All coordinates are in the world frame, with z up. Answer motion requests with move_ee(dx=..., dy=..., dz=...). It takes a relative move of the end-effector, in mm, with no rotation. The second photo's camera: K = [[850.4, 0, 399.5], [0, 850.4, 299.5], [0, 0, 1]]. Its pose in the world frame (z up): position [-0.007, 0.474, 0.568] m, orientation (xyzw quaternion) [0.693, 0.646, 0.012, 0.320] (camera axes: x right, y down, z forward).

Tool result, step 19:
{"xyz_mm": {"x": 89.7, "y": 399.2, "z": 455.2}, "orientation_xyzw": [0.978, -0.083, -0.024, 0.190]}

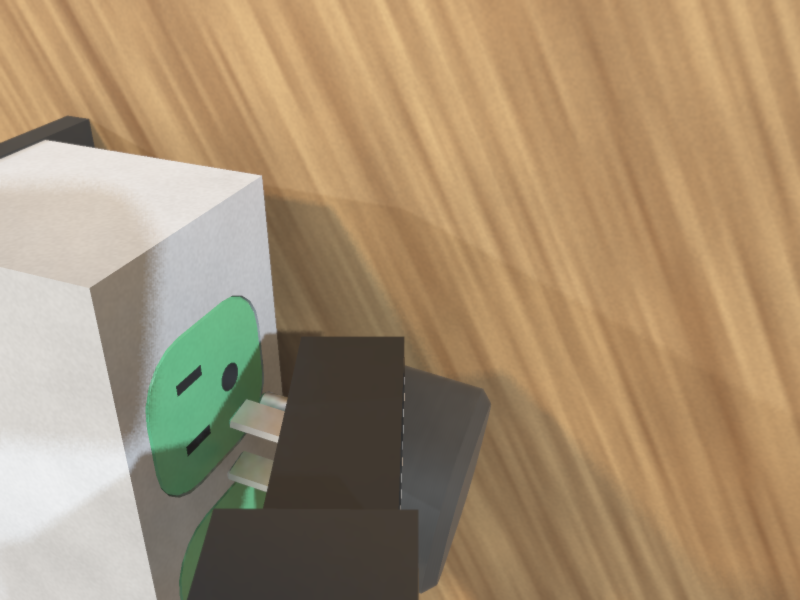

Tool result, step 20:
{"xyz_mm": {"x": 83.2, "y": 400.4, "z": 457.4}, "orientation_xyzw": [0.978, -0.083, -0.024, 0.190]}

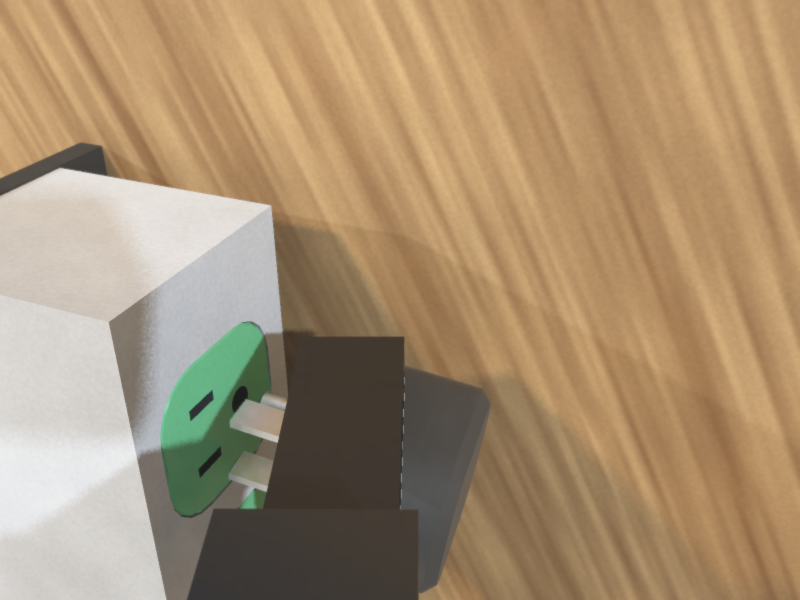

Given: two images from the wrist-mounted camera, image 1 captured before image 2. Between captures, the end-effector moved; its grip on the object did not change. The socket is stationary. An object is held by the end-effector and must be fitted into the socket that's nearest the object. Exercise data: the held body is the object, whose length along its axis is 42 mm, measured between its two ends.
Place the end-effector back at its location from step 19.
move_ee(dx=6.5, dy=-1.2, dz=-2.2)

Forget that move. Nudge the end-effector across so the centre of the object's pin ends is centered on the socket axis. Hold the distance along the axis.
move_ee(dx=-2.3, dy=0.4, dz=3.3)

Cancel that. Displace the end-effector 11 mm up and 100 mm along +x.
move_ee(dx=100.0, dy=0.0, dz=11.0)
